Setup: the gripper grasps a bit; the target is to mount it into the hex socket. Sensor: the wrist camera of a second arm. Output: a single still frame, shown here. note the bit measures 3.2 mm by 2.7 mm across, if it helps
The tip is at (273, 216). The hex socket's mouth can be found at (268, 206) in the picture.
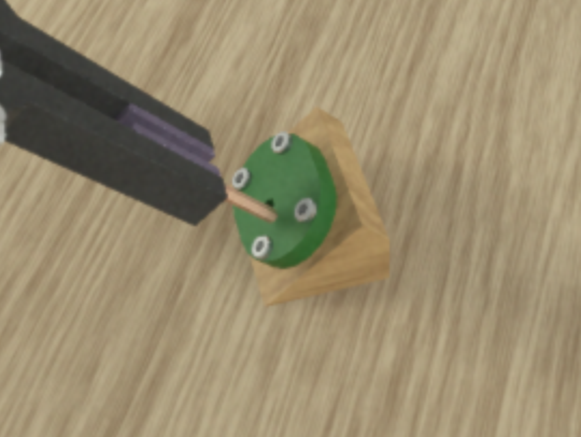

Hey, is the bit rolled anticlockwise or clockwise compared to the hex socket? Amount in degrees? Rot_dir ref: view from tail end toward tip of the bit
Hard to tell from this view: somewhere between 23° clockwise and 32° anticlockwise. I'd look again from closer, or from another side.
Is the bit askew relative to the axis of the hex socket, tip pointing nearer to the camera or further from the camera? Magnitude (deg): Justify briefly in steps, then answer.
If it were straight, the bit would be seen about 51° from end-on
It's seen about 51° from end-on
Its tail end leans 51 - 51 = 0°
Final answer: 0°
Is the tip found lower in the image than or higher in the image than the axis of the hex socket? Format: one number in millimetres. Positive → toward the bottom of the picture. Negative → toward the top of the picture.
1.5
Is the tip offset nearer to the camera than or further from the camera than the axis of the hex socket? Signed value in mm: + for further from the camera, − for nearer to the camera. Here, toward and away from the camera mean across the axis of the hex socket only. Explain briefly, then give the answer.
Tip at (273, 216), hex socket at (268, 206)
Gap along the axis ≈ 1.2 mm
Pushed straight in, it lands at (277, 218)
Its miss has a component of 13.2 px nearer to the camera
Scale that way ≈ 2.91 px/mm
Offset = 13.2 / 2.91 = 4.5 mm
Final answer: -4.5
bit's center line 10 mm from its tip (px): (239, 199)
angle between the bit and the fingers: 1°
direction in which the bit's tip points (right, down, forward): [0.68, 0.34, 0.65]
